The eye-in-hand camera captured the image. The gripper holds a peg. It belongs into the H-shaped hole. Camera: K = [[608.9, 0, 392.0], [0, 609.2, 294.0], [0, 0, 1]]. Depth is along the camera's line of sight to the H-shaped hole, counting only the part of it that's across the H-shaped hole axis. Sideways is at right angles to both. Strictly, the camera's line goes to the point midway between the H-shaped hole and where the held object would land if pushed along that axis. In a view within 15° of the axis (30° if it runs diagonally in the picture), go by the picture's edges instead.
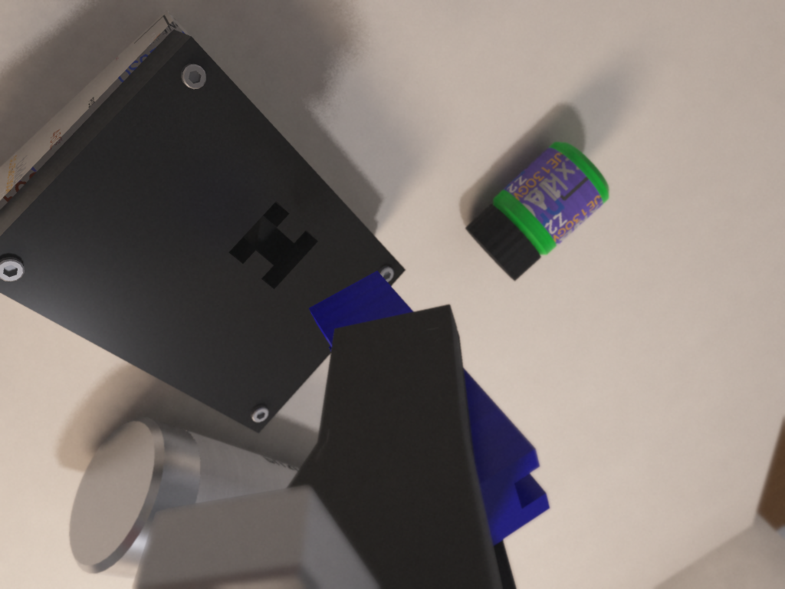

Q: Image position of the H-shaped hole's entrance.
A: (275, 246)

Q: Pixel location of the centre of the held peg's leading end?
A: (356, 317)

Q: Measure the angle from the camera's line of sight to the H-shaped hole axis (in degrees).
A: 32 deg

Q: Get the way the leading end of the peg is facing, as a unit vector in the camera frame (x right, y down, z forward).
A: [-0.42, -0.48, 0.77]

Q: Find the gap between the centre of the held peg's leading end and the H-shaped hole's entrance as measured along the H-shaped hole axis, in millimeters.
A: 34.3 mm

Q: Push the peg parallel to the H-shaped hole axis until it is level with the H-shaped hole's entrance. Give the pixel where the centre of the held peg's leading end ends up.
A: (292, 258)

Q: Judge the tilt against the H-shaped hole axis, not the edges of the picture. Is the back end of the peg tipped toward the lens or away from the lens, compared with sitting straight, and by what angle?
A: Toward the lens, 3°

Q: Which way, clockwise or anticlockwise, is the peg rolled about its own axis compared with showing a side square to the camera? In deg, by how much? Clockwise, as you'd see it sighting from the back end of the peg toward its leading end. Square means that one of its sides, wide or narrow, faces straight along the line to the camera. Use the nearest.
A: clockwise, 9 deg

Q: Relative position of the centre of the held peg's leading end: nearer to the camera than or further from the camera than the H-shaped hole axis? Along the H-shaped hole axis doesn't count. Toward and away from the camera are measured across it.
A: further

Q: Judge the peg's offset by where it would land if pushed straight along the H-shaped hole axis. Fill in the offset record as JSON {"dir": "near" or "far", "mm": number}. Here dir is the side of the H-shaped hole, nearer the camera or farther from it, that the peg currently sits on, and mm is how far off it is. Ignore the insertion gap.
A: {"dir": "far", "mm": 6.4}

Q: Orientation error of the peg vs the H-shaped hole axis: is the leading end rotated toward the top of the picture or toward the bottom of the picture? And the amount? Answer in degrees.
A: up, 7 deg

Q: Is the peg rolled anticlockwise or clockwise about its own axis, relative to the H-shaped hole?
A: clockwise
